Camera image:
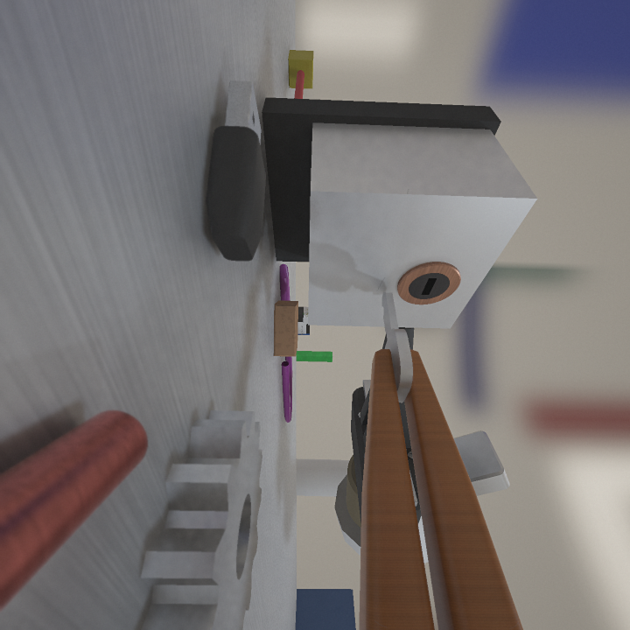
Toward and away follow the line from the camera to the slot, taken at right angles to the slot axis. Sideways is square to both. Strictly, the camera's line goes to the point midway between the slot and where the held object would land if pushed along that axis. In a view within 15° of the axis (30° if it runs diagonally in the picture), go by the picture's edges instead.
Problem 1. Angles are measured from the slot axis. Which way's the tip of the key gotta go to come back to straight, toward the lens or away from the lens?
Toward
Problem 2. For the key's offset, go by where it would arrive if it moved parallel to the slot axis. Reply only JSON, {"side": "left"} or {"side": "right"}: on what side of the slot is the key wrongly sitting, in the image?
{"side": "left"}
